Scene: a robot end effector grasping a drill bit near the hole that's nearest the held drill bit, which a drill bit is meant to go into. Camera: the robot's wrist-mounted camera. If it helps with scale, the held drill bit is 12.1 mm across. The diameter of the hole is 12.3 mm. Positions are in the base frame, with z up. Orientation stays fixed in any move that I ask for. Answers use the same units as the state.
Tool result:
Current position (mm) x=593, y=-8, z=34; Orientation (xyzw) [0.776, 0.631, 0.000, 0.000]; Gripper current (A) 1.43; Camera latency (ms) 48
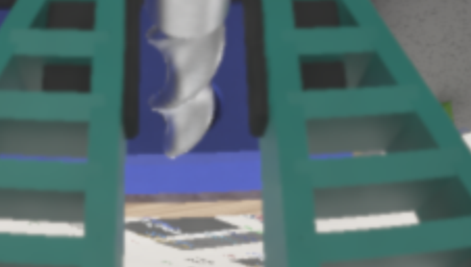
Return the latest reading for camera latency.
48 ms

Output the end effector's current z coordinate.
34 mm

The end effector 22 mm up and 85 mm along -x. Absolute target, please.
x=508, y=-8, z=56
